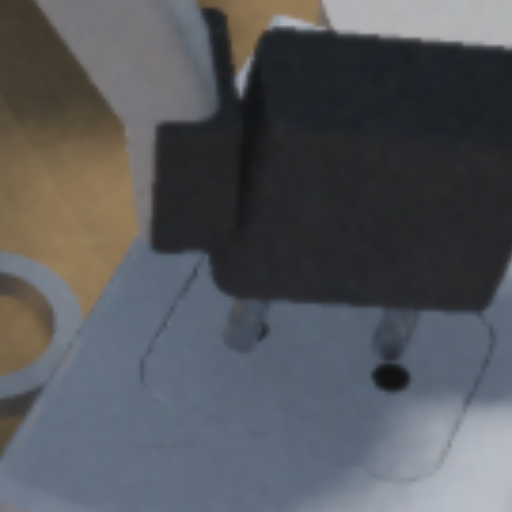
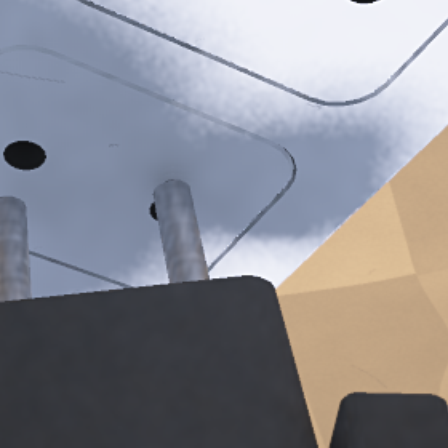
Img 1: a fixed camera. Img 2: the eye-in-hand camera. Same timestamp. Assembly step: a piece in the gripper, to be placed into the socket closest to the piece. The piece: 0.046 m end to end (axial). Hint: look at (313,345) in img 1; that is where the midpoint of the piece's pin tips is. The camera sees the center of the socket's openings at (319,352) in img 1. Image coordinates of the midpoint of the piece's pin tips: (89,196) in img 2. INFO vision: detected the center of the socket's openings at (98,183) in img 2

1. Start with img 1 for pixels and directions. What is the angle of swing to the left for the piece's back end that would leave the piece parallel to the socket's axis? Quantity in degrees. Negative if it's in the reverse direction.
9

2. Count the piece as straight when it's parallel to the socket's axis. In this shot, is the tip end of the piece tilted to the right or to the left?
It's tilted to the left.

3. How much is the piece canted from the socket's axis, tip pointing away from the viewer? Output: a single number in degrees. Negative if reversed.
2

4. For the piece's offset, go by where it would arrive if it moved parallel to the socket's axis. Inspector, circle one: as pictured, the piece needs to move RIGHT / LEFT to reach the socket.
Right

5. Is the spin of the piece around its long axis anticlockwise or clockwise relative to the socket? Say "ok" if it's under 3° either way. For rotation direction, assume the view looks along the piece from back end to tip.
Anticlockwise

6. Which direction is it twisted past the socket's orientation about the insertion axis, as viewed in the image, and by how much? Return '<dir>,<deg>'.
counterclockwise,28
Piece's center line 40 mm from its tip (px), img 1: (401,122)
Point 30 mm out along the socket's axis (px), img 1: (344,179)
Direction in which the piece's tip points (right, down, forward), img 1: [-0.21, 0.57, 0.80]
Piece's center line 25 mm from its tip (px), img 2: (115,407)
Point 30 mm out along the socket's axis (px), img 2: (86,432)
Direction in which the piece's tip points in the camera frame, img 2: [-0.12, -0.65, 0.75]
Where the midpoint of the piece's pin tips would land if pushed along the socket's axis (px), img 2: (90,184)
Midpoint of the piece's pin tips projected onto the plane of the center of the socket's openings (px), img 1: (312,354)

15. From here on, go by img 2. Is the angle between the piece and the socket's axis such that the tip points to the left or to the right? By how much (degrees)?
Left, 8°

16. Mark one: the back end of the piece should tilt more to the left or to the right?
left
